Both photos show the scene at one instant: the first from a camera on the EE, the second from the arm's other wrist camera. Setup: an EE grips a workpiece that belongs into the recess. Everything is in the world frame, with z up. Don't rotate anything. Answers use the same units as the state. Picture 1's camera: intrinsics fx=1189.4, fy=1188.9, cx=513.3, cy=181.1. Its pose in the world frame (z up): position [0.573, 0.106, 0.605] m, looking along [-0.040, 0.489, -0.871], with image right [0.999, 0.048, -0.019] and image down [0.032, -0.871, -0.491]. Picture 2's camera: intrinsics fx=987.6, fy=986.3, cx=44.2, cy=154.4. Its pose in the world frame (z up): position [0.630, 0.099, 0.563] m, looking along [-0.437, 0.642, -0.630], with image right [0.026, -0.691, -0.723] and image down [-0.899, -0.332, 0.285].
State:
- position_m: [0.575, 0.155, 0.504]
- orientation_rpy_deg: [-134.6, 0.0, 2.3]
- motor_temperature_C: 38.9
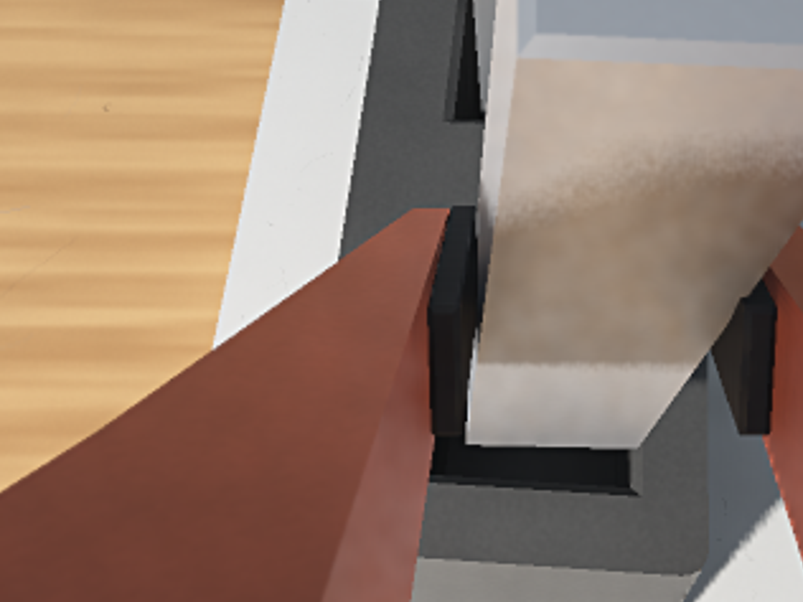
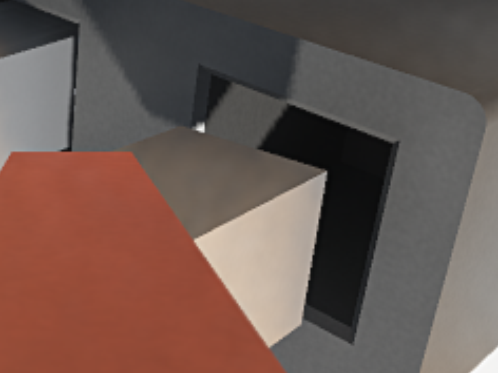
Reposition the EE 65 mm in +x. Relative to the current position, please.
[0.065, 0.000, 0.000]
